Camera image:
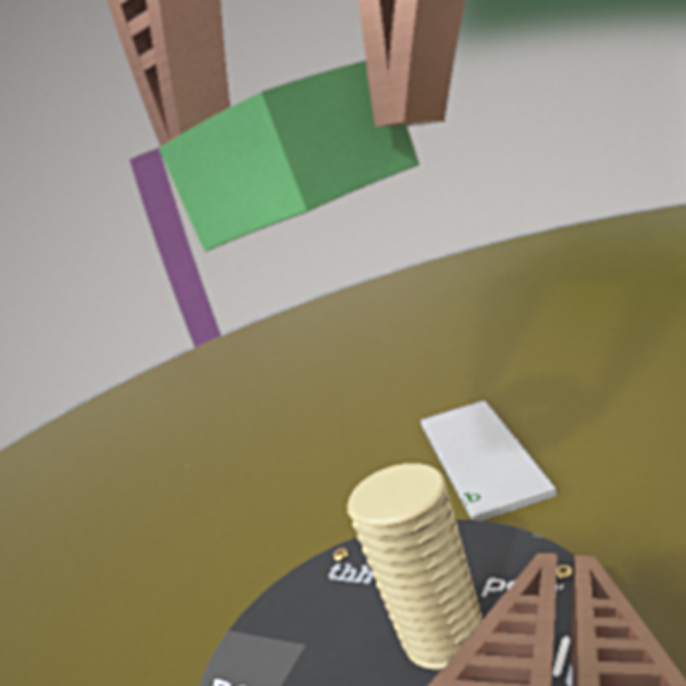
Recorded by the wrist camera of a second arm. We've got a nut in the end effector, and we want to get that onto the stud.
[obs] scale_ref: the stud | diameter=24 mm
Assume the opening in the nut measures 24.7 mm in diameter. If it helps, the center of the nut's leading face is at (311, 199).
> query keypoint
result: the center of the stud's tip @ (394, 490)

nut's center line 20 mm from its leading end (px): (274, 102)
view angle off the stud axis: 59 deg
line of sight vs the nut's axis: 86 deg
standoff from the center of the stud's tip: 67.0 mm
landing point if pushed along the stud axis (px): (398, 493)
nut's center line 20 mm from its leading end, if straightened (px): (285, 99)

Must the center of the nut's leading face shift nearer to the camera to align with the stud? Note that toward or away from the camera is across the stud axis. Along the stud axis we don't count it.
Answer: no

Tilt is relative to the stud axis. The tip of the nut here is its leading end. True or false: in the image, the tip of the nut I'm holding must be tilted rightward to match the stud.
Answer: False

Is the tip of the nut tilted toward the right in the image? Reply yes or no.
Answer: yes

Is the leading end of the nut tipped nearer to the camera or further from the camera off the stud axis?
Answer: further

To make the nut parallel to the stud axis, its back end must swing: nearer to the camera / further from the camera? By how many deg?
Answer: further, 2 deg
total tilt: 6 deg
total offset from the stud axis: 2.0 mm
